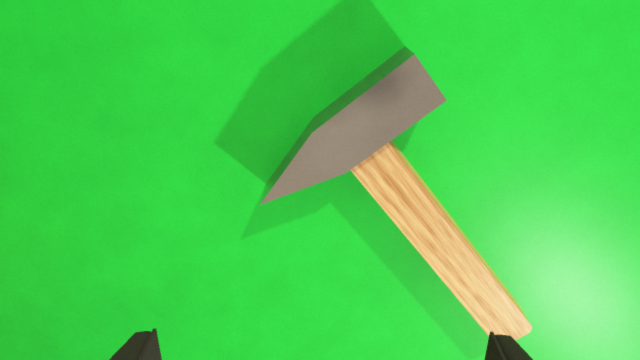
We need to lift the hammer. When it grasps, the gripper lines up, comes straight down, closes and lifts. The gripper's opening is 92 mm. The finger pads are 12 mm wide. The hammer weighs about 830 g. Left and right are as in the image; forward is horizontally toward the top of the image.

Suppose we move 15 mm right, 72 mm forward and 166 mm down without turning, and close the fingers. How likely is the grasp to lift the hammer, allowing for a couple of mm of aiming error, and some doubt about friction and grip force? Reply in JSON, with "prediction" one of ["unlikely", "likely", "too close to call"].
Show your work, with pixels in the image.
Open fingertips: (267, 23) and (434, 24)
Their height above the table: 14 mm
Way in: clear.
Between the pads: nothing. They close 8 mm to the side of it.
Answer: {"prediction": "unlikely"}

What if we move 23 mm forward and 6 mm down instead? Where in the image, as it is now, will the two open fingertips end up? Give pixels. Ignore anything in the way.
(155, 264) and (491, 267)

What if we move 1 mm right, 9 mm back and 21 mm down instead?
(187, 319) and (465, 321)

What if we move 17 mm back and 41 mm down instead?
(201, 298) and (444, 301)

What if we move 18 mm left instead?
(95, 343) and (422, 346)
